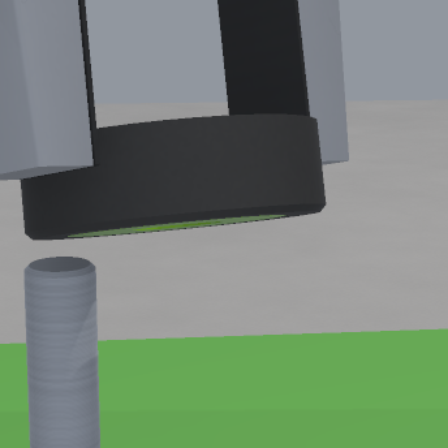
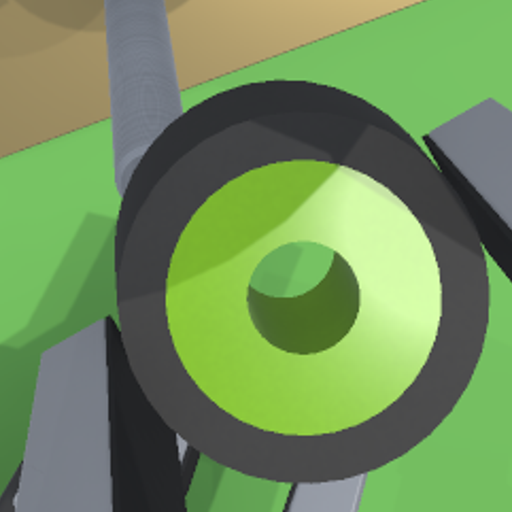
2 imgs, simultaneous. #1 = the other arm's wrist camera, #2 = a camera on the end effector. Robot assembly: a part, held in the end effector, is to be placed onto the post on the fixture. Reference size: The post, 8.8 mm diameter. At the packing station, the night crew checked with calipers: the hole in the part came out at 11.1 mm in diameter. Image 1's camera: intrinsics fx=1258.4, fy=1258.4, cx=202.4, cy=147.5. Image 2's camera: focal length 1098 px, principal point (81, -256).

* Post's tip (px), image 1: (59, 264)
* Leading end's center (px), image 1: (176, 226)
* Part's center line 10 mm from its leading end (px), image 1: (169, 144)
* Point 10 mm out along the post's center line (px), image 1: (57, 183)
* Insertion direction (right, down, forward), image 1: [0.01, 0.99, 0.16]
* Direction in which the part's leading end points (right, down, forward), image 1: [0.10, 0.99, -0.09]
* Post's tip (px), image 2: (154, 181)
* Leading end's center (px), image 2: (283, 246)
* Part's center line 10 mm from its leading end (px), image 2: (301, 292)
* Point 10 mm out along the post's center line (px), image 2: (161, 245)
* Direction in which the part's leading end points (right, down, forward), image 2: [0.00, 0.00, 1.00]
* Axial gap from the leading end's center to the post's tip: 5 mm
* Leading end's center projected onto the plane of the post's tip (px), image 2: (275, 217)
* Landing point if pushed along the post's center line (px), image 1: (177, 263)

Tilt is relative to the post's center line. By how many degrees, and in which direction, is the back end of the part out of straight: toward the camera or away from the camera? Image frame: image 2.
14.8°, toward the camera

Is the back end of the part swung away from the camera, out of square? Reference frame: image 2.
No

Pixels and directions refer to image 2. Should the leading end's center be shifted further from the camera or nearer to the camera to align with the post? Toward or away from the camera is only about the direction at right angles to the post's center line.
Nearer

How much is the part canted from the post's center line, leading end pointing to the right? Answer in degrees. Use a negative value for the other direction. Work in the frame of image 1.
4.0

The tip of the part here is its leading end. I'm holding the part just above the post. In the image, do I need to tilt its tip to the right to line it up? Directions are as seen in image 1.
No

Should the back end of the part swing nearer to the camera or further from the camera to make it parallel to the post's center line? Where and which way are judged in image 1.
Nearer

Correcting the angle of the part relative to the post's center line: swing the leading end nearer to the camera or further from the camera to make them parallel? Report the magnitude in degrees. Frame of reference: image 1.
Further, 14.4°
